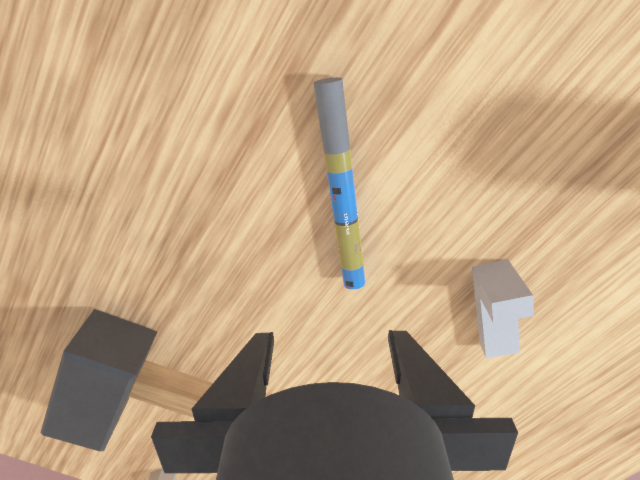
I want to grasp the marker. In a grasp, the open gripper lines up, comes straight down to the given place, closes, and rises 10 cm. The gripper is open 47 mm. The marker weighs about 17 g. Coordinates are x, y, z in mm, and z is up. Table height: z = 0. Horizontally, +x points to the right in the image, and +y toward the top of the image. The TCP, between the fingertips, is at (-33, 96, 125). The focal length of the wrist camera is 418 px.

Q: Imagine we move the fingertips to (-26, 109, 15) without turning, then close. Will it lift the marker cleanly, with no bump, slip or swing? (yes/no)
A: no

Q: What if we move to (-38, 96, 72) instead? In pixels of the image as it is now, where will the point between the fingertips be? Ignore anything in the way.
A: (319, 263)

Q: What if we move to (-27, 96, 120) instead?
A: (343, 327)

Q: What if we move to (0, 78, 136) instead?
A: (409, 387)

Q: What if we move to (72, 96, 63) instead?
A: (524, 256)

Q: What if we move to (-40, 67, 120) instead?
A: (315, 375)

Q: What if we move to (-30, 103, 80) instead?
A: (334, 262)

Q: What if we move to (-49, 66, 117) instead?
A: (294, 372)

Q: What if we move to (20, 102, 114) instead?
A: (454, 309)
